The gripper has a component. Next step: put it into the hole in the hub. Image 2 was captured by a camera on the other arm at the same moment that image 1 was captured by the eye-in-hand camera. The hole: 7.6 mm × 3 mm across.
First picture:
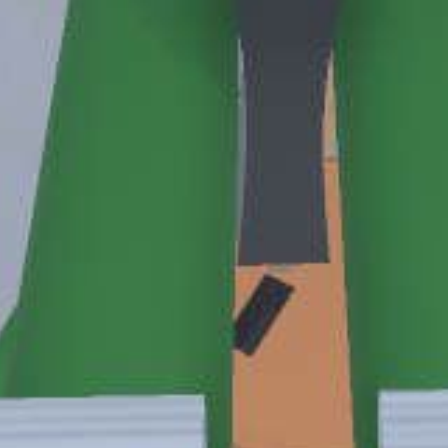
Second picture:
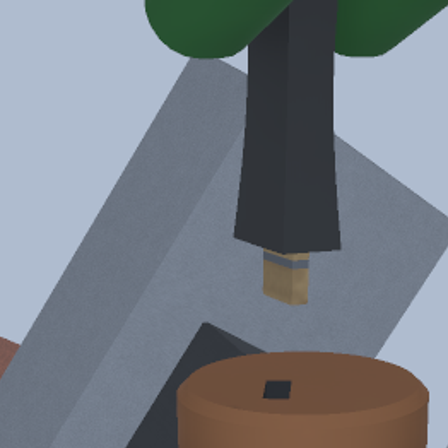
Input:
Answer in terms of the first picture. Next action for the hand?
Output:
Twist the component 32° clockwise, as seen from its back end. Move the component 2 mm left and 2 mm towards the camera. Then guide it straight in.
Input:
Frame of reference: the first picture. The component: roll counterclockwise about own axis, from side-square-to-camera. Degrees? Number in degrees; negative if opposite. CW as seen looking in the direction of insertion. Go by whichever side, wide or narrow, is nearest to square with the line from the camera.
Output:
3
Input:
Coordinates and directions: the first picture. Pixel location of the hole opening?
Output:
[258, 314]
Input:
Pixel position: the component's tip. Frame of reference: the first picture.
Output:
[280, 238]
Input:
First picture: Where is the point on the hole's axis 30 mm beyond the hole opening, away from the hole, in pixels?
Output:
[250, 128]
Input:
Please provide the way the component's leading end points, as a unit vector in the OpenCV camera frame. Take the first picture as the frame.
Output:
[-0.02, 0.60, 0.80]
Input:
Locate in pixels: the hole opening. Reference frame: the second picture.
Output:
[277, 389]
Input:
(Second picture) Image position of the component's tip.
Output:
[284, 299]
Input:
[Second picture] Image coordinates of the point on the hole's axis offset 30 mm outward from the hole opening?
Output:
[276, 117]
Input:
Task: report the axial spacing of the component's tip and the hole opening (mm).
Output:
10
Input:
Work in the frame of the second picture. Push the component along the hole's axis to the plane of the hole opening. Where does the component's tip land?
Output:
[284, 383]
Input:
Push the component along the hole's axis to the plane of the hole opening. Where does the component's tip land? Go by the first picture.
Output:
[281, 294]
